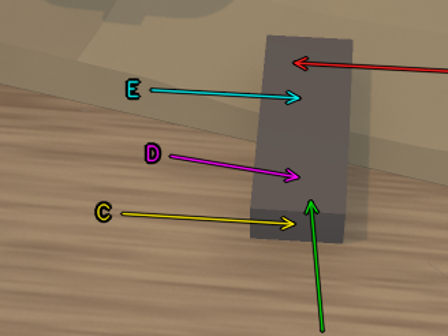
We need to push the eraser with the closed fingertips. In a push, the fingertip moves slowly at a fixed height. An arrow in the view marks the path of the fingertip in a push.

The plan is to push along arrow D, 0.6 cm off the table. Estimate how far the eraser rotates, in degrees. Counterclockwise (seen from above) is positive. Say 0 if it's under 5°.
24
